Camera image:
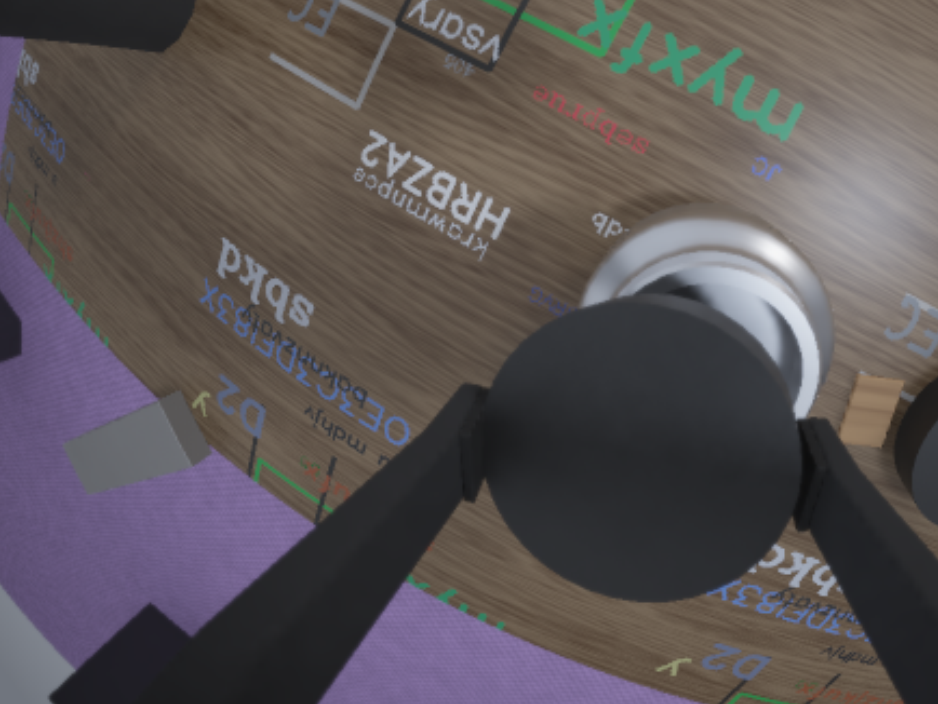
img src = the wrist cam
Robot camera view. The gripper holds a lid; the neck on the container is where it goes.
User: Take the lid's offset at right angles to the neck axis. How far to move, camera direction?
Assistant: 6.1 mm toward the camera.
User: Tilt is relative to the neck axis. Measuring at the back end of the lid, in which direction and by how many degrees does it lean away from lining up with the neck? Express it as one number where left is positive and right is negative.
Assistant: +7°
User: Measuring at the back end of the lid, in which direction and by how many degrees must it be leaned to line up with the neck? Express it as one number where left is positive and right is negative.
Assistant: -7°
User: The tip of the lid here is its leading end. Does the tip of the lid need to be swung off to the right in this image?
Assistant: No.
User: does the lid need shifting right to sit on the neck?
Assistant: yes
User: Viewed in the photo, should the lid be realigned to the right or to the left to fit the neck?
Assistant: Right
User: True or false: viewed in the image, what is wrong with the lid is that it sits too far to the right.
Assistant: False
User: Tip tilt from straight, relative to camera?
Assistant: 10° away from the camera.
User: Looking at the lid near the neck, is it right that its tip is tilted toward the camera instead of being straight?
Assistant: No
